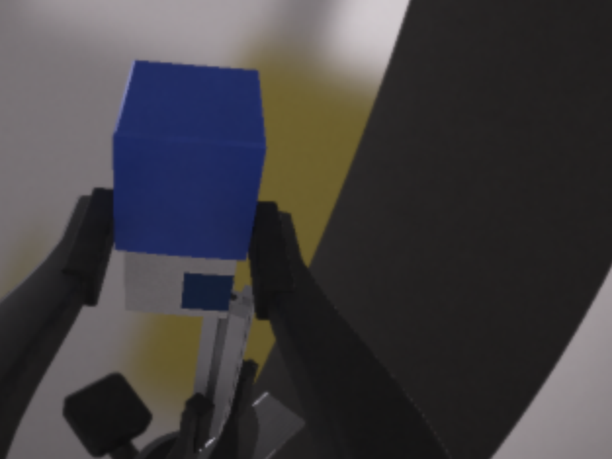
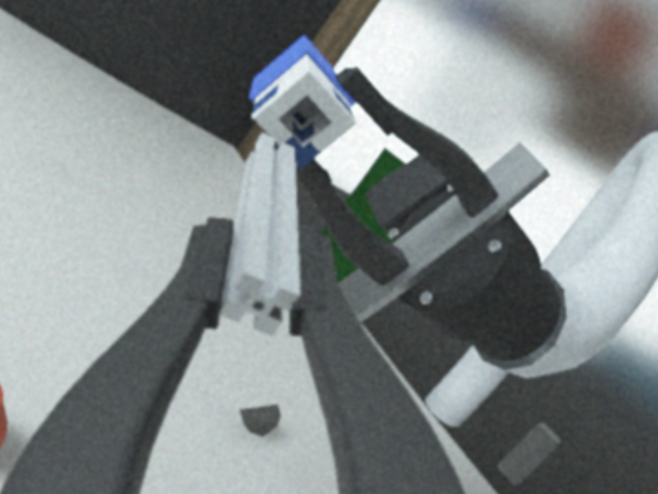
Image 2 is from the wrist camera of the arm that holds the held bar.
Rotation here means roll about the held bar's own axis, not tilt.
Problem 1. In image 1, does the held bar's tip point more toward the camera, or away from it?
toward
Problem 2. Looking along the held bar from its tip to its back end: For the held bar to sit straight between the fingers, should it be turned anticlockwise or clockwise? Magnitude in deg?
22° clockwise
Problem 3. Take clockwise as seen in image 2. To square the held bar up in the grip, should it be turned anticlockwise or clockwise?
anticlockwise
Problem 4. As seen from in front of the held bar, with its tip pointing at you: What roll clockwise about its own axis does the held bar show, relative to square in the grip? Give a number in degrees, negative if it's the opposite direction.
-22
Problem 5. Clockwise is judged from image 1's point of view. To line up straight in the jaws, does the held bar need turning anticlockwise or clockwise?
clockwise
